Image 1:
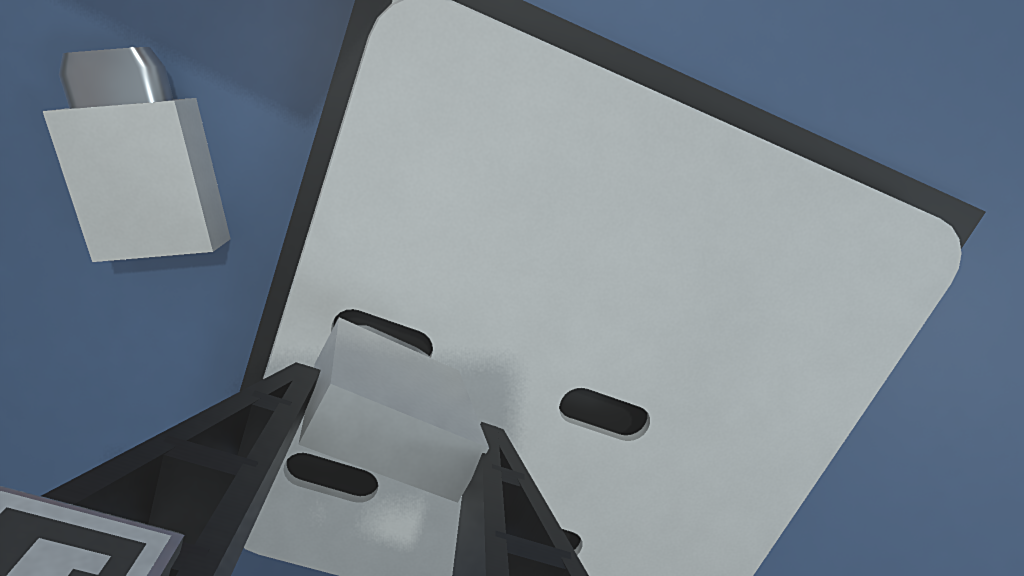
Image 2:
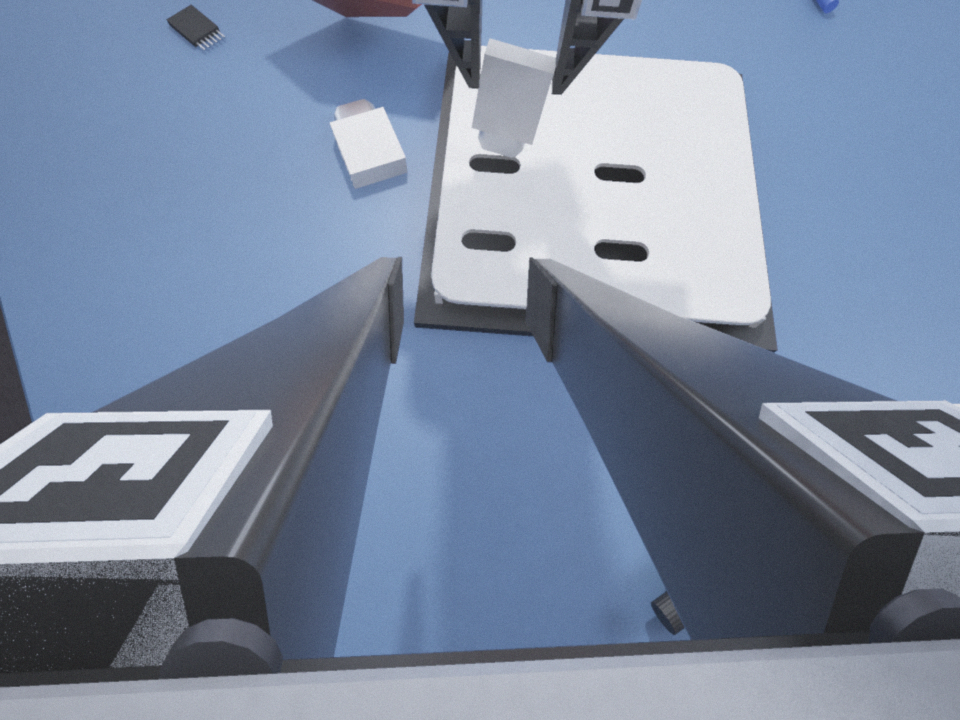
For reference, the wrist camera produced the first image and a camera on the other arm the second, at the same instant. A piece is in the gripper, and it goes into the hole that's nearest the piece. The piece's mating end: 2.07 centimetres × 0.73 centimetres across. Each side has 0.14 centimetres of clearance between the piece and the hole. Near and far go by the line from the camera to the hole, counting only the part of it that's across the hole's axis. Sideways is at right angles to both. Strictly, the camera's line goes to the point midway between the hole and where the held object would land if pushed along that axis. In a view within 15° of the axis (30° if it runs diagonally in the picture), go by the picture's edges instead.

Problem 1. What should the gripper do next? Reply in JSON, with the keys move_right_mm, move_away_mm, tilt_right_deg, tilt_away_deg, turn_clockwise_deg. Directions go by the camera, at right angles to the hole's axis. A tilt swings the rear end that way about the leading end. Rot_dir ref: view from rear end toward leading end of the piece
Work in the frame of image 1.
{"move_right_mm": -1.6, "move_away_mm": 1.8, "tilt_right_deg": -8, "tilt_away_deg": 9, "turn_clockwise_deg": -8}
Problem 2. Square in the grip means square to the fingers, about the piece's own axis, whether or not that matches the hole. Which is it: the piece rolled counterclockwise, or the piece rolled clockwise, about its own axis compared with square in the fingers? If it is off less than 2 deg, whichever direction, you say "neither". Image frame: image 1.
clockwise
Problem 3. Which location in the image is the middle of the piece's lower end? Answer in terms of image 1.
x=387, y=348
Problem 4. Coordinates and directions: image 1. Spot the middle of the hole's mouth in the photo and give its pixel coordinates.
x=382, y=339
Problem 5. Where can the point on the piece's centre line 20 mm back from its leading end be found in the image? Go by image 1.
x=391, y=385
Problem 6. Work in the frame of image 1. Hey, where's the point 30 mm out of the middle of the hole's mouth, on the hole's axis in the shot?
x=358, y=409
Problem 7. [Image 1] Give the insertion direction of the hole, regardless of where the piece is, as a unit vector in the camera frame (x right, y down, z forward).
[-0.05, -0.35, 0.94]
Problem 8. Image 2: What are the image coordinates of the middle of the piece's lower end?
x=499, y=149
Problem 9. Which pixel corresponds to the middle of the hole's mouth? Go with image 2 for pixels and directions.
x=494, y=163
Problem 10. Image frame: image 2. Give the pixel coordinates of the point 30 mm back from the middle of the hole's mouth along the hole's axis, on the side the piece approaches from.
x=498, y=112
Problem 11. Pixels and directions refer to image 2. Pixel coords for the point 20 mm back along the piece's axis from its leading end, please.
x=508, y=109
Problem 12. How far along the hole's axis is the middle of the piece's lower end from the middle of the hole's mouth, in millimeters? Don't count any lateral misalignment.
7.2 mm
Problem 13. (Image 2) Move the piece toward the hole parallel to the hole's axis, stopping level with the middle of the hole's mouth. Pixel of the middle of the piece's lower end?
x=498, y=160
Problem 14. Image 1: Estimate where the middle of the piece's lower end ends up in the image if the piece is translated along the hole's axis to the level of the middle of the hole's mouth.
x=391, y=335
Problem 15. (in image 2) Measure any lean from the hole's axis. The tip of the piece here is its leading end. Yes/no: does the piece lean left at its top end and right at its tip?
no
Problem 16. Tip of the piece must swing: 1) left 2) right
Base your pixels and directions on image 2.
2
